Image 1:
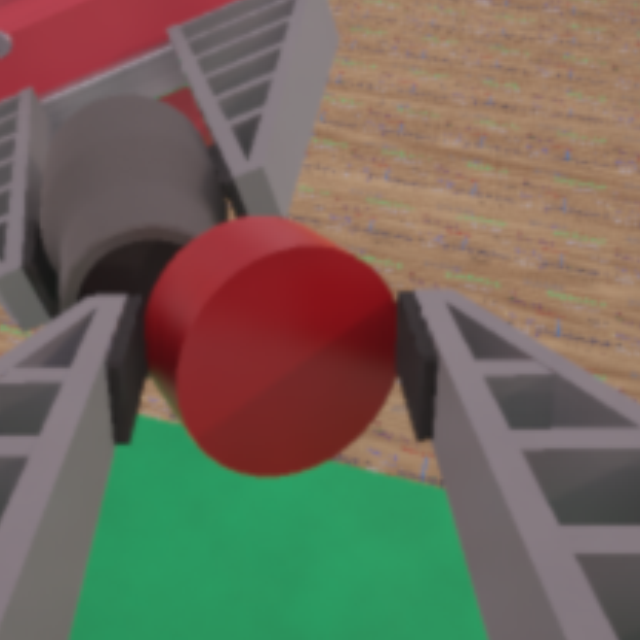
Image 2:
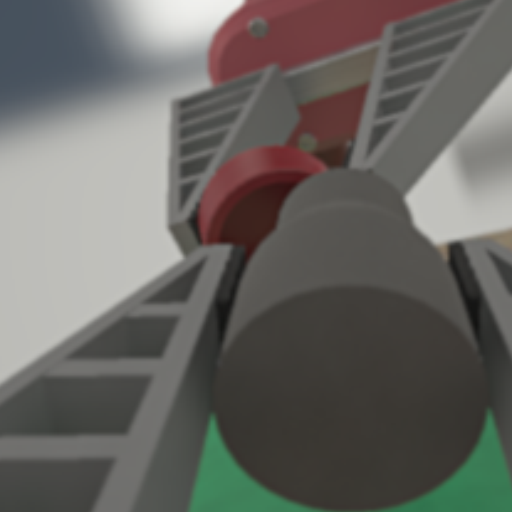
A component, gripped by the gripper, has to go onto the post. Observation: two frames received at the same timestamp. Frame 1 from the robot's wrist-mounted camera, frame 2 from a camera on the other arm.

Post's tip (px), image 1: (149, 305)
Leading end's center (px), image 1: (249, 324)
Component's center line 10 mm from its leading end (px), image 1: (289, 360)
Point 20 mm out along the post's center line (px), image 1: (166, 410)
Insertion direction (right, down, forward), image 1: [-0.16, -0.46, 0.87]
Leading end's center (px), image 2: (283, 242)
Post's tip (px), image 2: (345, 231)
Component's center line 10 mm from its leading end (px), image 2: (272, 217)
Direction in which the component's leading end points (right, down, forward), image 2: [0.23, 0.41, -0.88]
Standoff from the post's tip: 5 mm
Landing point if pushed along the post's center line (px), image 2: (281, 257)
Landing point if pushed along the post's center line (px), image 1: (241, 300)
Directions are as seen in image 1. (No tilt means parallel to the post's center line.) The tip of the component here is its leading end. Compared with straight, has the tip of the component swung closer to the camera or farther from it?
farther
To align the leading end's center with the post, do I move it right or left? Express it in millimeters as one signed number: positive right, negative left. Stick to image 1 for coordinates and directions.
-10
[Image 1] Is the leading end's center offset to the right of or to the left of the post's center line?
Right
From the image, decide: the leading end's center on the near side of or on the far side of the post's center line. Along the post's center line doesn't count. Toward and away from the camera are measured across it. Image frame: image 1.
Far side
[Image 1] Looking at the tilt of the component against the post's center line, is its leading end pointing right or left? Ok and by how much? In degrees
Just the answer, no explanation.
13.9° left
